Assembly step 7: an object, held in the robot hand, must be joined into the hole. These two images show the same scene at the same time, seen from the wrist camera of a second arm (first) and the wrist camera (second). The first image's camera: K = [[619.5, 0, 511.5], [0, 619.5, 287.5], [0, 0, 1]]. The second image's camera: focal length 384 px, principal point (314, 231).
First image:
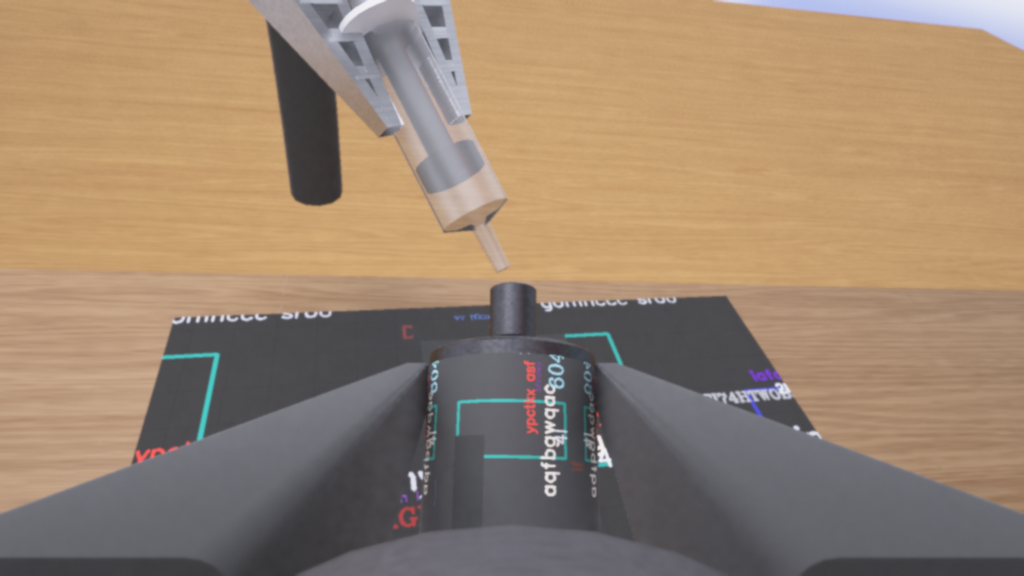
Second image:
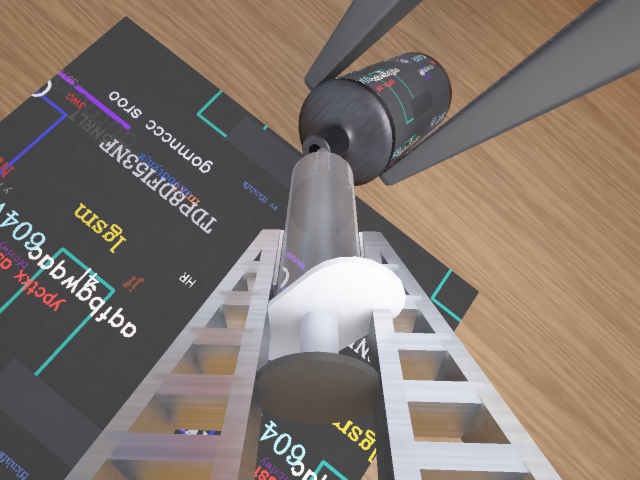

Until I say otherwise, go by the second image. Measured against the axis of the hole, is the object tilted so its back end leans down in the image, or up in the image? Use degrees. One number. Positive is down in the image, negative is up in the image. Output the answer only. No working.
+24

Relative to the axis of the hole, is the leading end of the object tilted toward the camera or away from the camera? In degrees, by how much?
away, 22°

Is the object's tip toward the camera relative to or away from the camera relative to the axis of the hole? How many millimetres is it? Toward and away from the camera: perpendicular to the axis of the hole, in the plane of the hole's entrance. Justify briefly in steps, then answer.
The second image: leading end at (322, 153), hole at (315, 151)
The first image: leading end at (503, 269), hole at (513, 289)
Let g be the gap along the axis, d the offset away from the second image's camera, and s the offset downward in the second image
s ≈ 1.6 mm
In the second image it looks -1.9 mm out along the axis: 0.63 g + 0.78 d - 0.01 s = -1.9
In the first image it looks 4.9 mm out along the axis: 0.95 g - 0.32 d - 0.06 s = 4.9
Solving: g = 3.5 mm, d = -5.2 mm
=> toward, 5.2 mm

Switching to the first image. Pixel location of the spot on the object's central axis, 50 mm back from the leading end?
(412, 94)

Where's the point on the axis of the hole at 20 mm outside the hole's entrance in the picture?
(514, 218)

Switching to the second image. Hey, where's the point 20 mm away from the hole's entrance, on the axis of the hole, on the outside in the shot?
(280, 172)

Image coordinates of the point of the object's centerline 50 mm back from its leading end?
(320, 261)

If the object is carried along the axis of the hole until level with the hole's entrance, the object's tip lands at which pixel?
(328, 149)

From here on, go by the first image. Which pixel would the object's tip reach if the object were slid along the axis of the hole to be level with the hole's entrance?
(503, 282)

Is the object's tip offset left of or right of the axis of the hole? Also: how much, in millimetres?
left, 2.6 mm

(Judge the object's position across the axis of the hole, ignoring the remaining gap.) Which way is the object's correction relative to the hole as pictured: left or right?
Right
